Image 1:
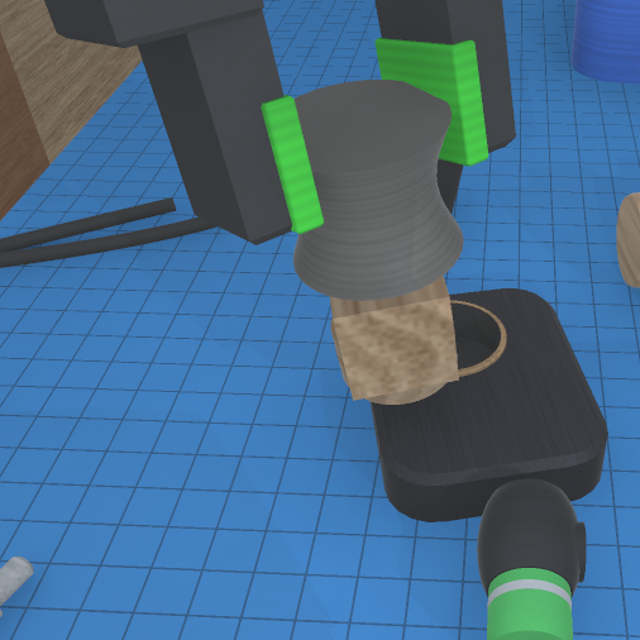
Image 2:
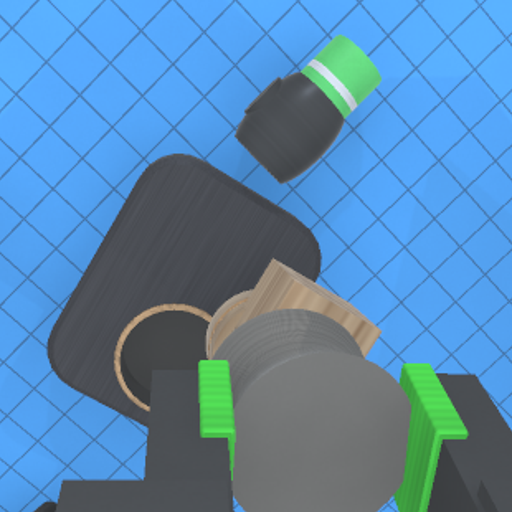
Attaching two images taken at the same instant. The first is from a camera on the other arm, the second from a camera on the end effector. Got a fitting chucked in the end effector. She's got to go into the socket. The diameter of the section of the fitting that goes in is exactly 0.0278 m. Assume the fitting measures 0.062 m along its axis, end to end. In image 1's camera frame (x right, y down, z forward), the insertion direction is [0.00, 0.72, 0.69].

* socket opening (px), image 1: [446, 334]
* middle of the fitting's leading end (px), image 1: [400, 365]
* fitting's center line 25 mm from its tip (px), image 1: [384, 281]
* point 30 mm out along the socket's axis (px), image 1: [444, 235]
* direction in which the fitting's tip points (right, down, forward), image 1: [0.08, 0.69, 0.72]
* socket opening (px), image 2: [174, 362]
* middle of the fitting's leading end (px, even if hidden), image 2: [258, 339]
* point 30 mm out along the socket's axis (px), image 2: [172, 405]
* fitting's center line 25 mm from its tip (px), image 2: [278, 374]
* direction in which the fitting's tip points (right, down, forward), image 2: [-0.17, -0.26, 0.95]
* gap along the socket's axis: 6.9 mm
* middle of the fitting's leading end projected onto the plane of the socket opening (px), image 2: [255, 331]
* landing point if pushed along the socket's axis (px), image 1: [401, 387]
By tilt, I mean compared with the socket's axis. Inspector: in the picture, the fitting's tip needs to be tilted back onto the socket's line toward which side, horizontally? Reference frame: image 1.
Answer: Left
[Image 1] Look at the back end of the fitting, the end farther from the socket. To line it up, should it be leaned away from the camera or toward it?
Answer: Away
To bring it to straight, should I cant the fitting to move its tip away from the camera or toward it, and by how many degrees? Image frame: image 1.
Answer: Tip toward the camera, 2°
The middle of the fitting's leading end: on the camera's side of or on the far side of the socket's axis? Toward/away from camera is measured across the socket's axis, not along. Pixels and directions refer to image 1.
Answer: camera's side
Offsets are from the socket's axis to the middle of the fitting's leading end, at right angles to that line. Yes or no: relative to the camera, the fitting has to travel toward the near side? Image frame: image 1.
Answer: No
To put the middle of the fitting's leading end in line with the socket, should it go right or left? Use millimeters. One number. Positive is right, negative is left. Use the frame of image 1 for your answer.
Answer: 12.0
